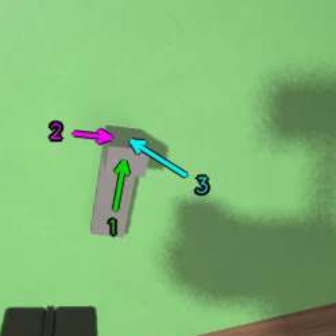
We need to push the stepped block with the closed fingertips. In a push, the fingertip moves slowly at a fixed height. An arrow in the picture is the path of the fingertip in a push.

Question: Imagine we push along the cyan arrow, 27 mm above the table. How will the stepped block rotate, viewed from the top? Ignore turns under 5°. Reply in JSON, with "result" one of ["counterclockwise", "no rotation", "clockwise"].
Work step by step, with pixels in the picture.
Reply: The push goes from (185, 175) to (132, 141).
In the picture, it goes mostly left.
The center of mass is at (118, 172). Projected to the push's height, it's at (120, 180).
The push's line passes above the center of mass.
Pushing left, above the center of mass, turns it counterclockwise.
Answer: {"result": "counterclockwise"}
